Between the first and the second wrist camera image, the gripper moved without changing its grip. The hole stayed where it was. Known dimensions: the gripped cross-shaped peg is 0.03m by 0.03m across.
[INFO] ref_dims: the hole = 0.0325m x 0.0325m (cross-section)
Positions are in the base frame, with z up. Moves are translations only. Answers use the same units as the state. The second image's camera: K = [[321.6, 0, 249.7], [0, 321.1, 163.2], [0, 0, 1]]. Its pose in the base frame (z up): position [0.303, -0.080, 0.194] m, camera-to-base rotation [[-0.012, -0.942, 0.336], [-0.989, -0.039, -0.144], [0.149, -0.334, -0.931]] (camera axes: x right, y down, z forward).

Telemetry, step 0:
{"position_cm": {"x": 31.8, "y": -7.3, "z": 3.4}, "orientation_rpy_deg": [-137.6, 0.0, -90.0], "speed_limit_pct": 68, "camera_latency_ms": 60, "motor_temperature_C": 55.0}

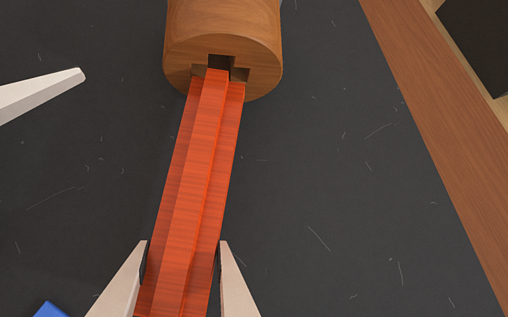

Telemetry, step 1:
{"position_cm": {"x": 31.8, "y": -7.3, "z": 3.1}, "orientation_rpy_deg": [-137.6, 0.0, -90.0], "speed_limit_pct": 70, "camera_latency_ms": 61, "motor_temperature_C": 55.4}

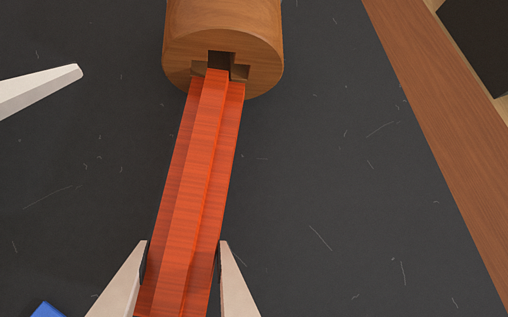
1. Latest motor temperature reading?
55.4 C
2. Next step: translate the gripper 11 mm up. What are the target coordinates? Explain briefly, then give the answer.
Now at {"x": 31.8, "y": -7.3, "z": 3.1}
Move by {"x": 0.0, "y": 0.0, "z": 1.1}
x: 31.8 + 0.0 = 31.8
y: -7.3 + 0.0 = -7.3
z: 3.1 + 1.1 = 4.2
Final answer: {"x": 31.8, "y": -7.3, "z": 4.2}
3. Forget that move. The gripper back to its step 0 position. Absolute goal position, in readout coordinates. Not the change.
{"x": 31.8, "y": -7.3, "z": 3.4}
